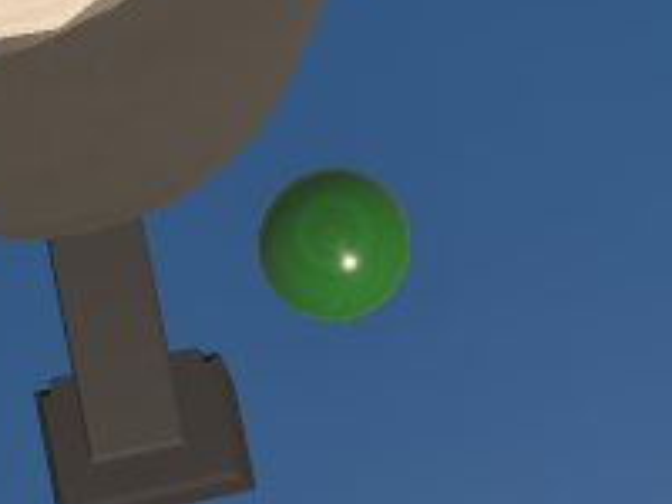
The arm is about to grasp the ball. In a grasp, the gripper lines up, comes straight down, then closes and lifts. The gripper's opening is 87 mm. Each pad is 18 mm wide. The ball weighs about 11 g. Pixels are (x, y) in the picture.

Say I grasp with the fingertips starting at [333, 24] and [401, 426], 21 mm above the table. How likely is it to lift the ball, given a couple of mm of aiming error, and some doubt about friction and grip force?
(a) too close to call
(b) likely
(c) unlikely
a
